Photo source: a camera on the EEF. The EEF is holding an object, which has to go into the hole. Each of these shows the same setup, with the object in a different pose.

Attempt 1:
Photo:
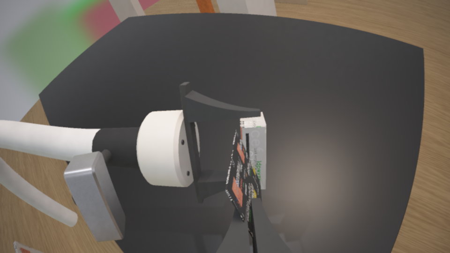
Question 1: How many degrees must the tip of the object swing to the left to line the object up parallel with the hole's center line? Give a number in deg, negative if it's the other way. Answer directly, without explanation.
2

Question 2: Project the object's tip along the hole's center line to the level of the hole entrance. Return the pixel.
[248, 155]

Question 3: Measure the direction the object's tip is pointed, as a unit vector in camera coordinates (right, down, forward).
[0.10, -0.31, 0.95]

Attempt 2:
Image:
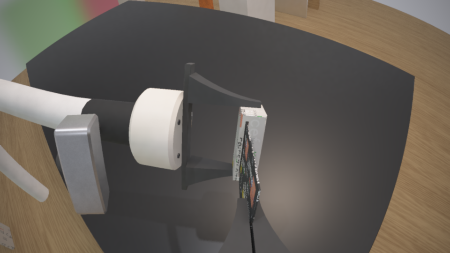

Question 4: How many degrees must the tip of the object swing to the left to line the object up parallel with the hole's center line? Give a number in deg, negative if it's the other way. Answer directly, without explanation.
0

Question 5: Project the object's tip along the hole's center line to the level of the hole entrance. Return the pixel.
[242, 150]

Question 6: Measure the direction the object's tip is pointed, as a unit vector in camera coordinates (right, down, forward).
[0.02, -0.36, 0.93]

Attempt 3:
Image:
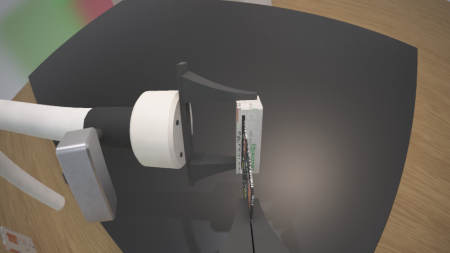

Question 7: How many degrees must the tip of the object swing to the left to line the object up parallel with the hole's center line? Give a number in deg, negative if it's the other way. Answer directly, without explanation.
0

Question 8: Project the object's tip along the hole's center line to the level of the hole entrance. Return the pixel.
[242, 144]

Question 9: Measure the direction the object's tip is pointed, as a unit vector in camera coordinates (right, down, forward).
[0.03, -0.41, 0.91]

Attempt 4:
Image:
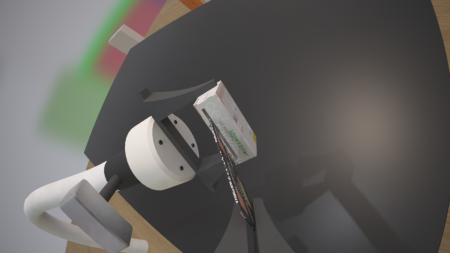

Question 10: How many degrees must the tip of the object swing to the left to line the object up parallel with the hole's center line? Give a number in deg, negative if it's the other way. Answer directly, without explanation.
-19

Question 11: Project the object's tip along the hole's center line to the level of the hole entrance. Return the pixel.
[224, 139]

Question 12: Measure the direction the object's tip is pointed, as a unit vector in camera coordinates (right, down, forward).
[-0.22, -0.52, 0.83]

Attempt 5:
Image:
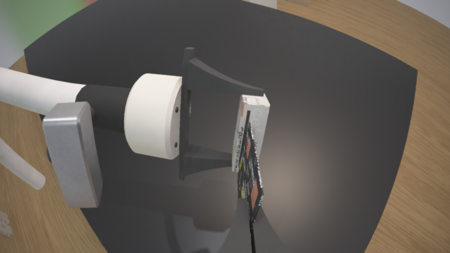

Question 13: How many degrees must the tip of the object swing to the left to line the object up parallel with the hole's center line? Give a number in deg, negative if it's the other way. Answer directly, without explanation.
0

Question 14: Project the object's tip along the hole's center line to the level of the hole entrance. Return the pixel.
[243, 149]

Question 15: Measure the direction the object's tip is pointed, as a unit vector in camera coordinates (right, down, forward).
[0.03, -0.41, 0.91]

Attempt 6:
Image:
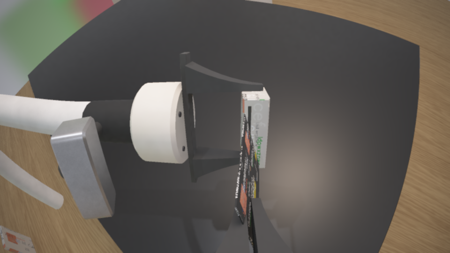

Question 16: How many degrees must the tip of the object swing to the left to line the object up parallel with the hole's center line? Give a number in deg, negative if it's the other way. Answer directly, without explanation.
7

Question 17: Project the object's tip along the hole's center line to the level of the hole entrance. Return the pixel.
[251, 137]

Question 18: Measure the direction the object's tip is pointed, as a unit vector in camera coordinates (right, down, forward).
[0.12, -0.55, 0.83]

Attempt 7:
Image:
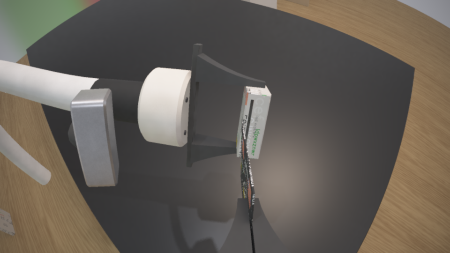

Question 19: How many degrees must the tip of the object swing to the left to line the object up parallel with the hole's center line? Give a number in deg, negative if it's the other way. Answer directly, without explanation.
-1

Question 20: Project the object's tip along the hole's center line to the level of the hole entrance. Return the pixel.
[240, 138]

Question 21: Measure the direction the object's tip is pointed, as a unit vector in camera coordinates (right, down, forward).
[0.00, -0.40, 0.92]

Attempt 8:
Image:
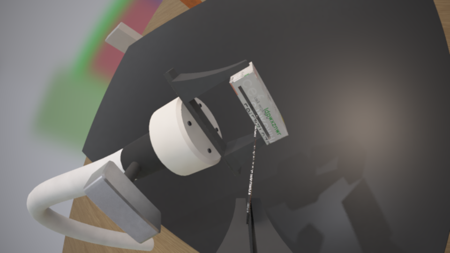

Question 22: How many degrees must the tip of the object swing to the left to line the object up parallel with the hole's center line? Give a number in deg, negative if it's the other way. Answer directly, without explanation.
5

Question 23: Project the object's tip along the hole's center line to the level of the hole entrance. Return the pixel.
[254, 135]

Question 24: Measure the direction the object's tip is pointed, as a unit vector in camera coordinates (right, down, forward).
[0.16, -0.51, 0.85]
